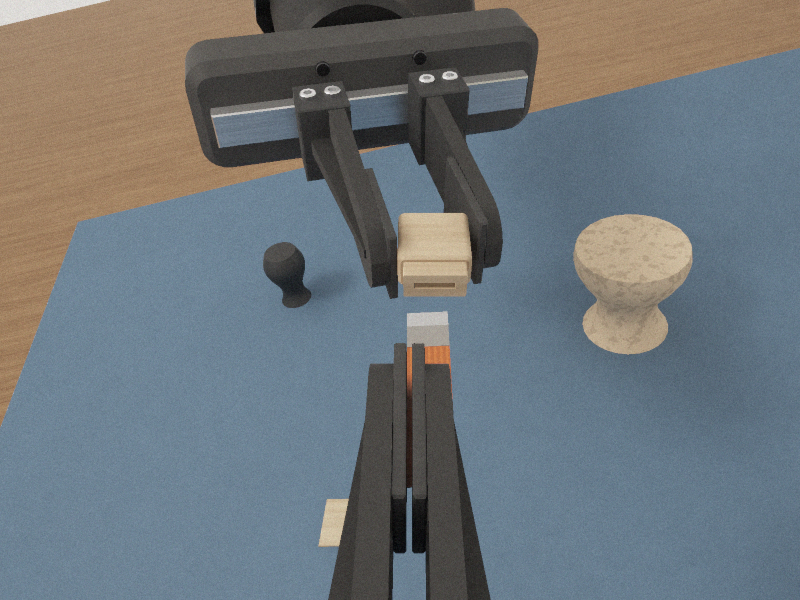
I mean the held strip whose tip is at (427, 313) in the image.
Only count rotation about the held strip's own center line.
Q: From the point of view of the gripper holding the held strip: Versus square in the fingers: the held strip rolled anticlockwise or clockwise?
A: Anticlockwise
